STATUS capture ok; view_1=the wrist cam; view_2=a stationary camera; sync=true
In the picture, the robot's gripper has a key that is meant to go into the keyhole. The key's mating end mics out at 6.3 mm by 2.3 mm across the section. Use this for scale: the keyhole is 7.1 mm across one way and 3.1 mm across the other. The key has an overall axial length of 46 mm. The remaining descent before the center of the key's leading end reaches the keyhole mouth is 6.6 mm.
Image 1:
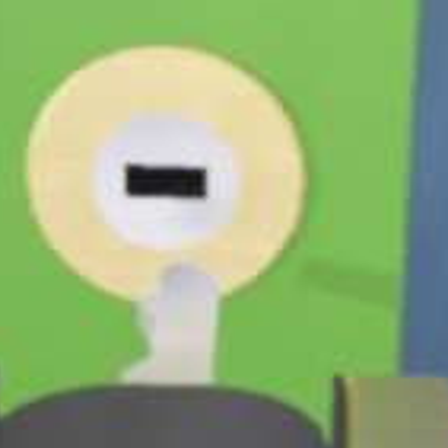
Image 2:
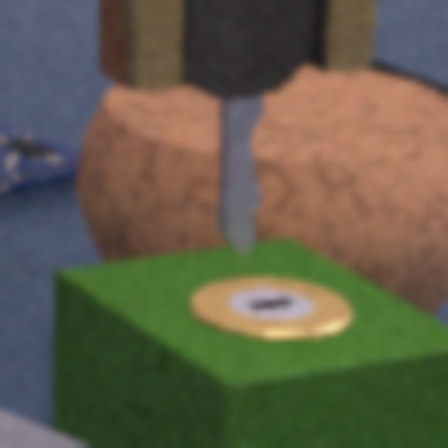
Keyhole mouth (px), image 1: [166, 181]
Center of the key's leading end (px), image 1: [181, 275]
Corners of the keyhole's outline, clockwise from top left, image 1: [124, 163], [208, 166], [207, 200], [124, 197]
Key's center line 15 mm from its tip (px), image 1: [171, 354]
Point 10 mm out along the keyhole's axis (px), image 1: [155, 225]
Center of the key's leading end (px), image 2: [240, 249]
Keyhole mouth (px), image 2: [271, 304]
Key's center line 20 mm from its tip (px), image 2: [241, 116]
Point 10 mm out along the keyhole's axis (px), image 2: [273, 237]
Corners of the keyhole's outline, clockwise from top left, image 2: [244, 304], [286, 298], [297, 304], [256, 311]
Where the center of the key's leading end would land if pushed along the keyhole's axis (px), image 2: [239, 293]
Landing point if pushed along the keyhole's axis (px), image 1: [187, 245]
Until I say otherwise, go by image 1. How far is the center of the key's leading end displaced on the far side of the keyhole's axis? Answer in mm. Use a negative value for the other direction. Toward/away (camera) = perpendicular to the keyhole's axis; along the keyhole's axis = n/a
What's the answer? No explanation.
+5.3
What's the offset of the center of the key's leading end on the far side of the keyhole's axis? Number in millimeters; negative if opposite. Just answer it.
+5.3
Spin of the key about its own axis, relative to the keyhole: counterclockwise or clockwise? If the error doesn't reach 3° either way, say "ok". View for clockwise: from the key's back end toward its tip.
ok
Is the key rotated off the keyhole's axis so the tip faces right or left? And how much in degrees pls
1° left
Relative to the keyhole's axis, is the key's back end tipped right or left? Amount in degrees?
1° right
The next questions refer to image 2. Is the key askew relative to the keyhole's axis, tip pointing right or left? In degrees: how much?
1° right
